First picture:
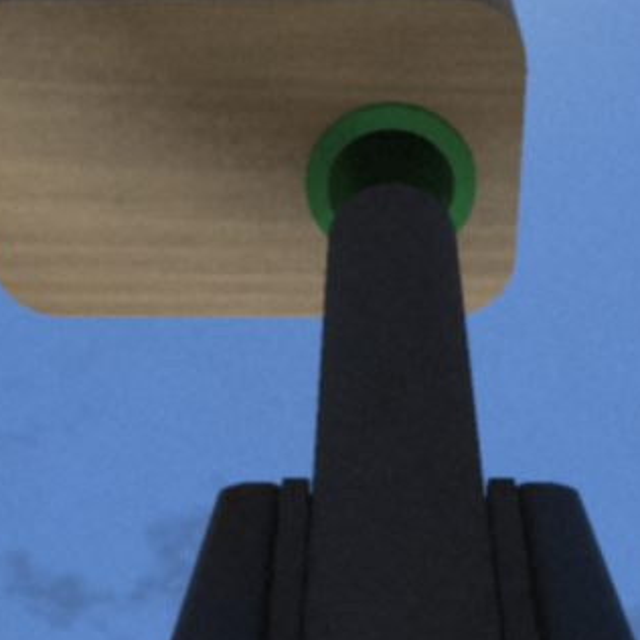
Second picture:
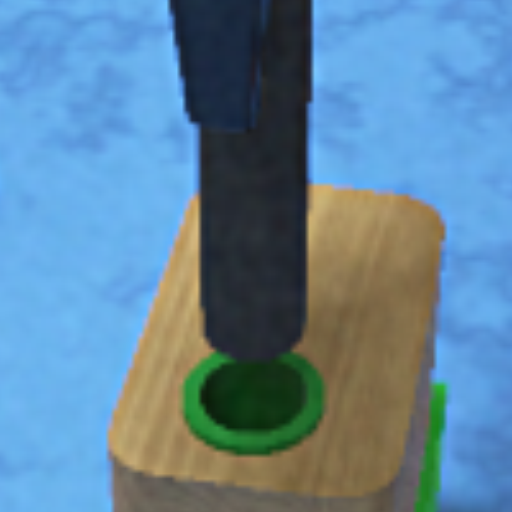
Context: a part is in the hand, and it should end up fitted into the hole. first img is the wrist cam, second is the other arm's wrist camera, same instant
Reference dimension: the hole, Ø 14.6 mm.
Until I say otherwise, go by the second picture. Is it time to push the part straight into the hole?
Yes. It's lined up and straight, so guide it straight in.
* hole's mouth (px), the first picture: [390, 188]
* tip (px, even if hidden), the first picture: [391, 237]
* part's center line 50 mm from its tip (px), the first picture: [399, 561]
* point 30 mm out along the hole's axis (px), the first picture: [394, 329]
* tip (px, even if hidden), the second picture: [253, 330]
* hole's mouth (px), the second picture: [253, 393]
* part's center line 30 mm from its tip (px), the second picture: [253, 152]
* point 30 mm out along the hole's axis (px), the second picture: [253, 226]
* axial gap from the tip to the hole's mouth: 11.9 mm
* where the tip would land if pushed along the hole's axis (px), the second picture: [253, 393]
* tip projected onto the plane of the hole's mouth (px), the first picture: [390, 188]

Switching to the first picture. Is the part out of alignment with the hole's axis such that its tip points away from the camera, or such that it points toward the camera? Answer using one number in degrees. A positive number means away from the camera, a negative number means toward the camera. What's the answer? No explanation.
0
